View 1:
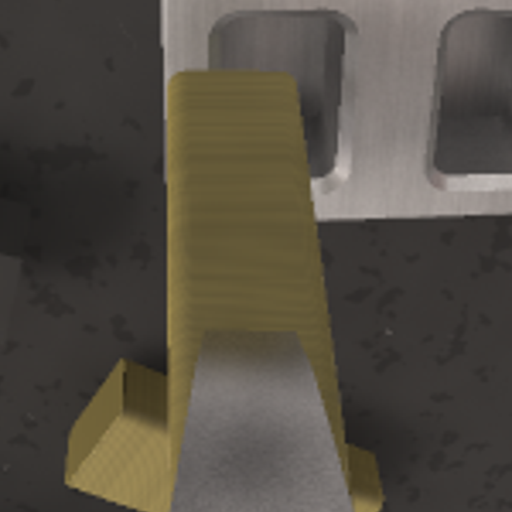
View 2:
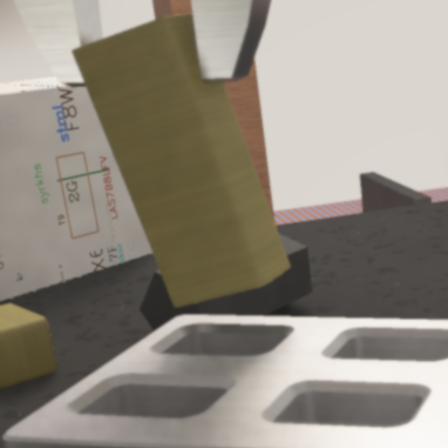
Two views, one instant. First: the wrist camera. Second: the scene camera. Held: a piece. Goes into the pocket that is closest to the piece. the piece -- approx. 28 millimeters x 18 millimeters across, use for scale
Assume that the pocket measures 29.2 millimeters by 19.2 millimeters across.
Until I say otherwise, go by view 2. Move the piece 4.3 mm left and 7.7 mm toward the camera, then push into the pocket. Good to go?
No. Tilt the piece's back end 12° right and 7° toward the camera, pivoting on its tip. Then make that move, and guide it straight in.
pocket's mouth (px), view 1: x=281, y=107
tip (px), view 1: x=228, y=142
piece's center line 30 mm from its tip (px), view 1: x=239, y=308
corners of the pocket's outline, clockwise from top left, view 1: x=220, y=22, x=348, y=21, x=337, y=184, x=220, y=187
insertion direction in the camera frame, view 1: [-0.06, -0.47, 0.88]
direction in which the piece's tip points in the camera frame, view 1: [-0.05, -0.67, 0.74]
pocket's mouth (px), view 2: x=223, y=338
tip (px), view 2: x=233, y=286
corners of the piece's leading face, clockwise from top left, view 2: x=170, y=309, x=204, y=287, x=294, y=265, x=265, y=285
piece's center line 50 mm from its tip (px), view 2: x=160, y=96
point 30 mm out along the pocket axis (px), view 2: x=206, y=223
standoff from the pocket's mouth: 11.1 mm
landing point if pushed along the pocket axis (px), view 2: x=238, y=327
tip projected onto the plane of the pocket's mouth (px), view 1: x=225, y=106
